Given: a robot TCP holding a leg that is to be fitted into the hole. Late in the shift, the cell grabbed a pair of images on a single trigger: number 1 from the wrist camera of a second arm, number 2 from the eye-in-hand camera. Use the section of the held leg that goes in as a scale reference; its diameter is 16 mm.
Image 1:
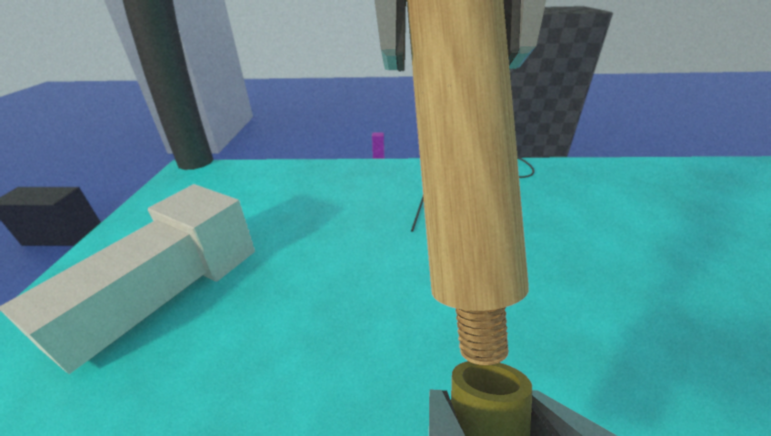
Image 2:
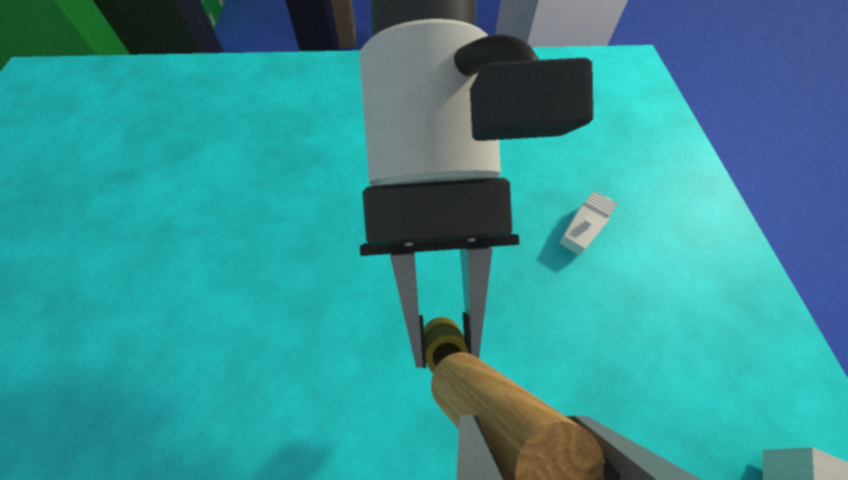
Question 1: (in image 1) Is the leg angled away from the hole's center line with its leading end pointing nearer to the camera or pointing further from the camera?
further
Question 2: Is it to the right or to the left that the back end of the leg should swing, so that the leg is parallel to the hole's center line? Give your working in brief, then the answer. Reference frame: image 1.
Leading end at [484, 351]
50 mm back along its center line: [471, 204]
If it were straight, that would be at [489, 201]
The difference has a component of 17.6 px to the left
At about 3.34 px/mm, that's 17.6 / 3.34 = 5.3 mm
Its back end leans asin(5.3 / 50) = 6° that way, so its leading end points to the right
Answer: right
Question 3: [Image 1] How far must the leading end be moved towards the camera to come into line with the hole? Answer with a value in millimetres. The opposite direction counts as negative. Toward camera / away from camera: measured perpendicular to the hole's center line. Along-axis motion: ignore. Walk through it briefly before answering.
Image 1: leading end at [484, 351], hole at [490, 378]
Image 2: leading end at [449, 374], hole at [447, 357]
Let g be the gap along the axis, d the offset away from image 1's camera, and s the offset to the right in image 1
s ≈ -2.4 mm
In image 1 it looks 7.9 mm out along the axis: 0.88 g + 0.48 d + 0.01 s = 7.9
In image 2 it looks 8.4 mm out along the axis: 0.31 g + 0.83 d - 0.47 s = 8.4
Solving: g = 5.3 mm, d = 6.8 mm
Answer: 6.8
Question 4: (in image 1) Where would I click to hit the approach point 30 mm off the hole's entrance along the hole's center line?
[494, 285]
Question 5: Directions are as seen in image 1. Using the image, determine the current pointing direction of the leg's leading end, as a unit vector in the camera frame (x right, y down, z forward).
[0.14, 0.97, 0.22]
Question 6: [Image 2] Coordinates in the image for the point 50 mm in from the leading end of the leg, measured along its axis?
[478, 399]
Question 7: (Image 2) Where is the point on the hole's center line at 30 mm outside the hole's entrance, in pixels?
[453, 377]
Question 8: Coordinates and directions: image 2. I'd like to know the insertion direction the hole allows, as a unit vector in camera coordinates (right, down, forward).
[-0.02, -0.01, 1.00]
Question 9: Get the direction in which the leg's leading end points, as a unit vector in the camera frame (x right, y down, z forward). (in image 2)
[-0.16, 0.13, 0.98]
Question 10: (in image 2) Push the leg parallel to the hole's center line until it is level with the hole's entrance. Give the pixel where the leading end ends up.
[449, 370]
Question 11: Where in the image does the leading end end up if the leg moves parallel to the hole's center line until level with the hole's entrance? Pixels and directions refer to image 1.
[483, 366]
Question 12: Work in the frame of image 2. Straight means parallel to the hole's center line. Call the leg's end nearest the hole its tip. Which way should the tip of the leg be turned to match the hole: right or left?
Right
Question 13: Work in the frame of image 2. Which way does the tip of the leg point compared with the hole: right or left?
Left
